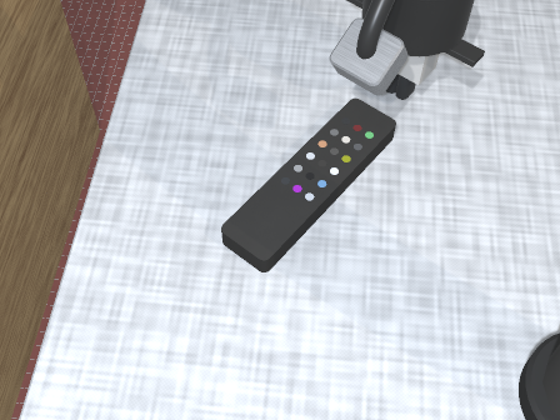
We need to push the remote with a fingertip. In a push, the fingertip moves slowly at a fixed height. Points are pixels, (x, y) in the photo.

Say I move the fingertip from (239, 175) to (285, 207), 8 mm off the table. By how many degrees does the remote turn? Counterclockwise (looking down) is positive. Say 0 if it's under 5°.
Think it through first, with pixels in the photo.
In the photo, it goes mostly right.
The center of mass is at (312, 179).
The push's line passes below the center of mass.
Pushing right, below the center of mass, turns it counterclockwise.
Answer: 19
